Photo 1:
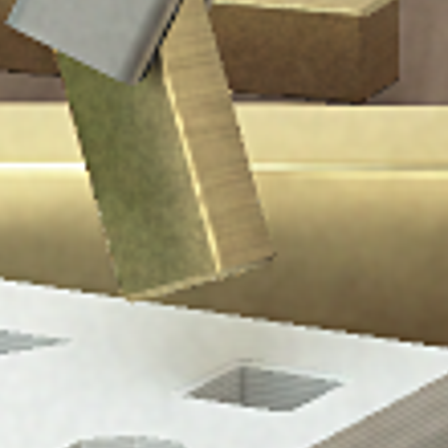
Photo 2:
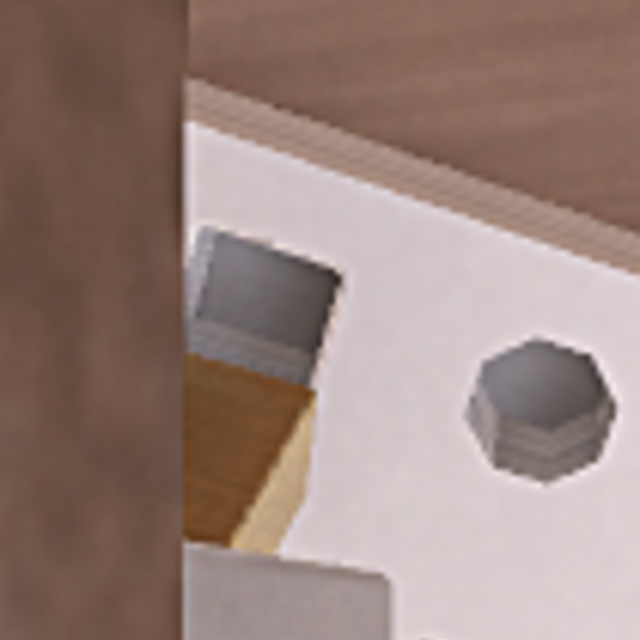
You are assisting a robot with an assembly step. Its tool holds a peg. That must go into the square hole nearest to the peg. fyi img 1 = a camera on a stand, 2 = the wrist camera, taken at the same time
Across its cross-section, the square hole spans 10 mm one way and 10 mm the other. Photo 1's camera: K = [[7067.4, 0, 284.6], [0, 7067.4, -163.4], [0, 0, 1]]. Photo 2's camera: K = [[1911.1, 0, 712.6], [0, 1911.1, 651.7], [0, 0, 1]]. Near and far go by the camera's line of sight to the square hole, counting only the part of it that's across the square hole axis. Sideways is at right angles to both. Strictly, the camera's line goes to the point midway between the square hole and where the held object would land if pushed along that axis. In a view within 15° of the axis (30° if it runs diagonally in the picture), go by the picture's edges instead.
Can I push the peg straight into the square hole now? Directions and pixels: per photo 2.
Not yet. Tilt the peg's tail end 22 deg to the near side, pivoting on its tip. Turn it 6 deg clockwise, as seen from its tail end. Move the peg 2.8 mm left and 3.9 mm to the near side. Then guide it straight in.

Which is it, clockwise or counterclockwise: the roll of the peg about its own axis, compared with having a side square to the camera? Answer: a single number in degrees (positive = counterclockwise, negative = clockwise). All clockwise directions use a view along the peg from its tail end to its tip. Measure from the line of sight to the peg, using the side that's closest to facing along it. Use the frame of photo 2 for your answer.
+19
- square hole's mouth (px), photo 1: [262, 384]
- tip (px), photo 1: [200, 283]
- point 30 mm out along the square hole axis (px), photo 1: [256, 14]
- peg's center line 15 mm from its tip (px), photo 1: [149, 99]
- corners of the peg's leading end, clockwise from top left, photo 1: [131, 303], [222, 277], [269, 264], [179, 290]
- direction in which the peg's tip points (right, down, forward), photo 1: [0.27, 0.96, -0.06]
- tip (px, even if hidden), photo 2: [244, 420]
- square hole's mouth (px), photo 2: [252, 317]
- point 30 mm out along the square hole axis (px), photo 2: [167, 459]
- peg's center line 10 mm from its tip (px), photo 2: [189, 514]
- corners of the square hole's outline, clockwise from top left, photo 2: [197, 224], [342, 273], [304, 406], [162, 361]
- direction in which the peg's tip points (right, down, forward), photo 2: [0.16, -0.66, 0.73]
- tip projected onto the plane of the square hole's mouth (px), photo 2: [263, 385]
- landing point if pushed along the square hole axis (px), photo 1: [202, 383]
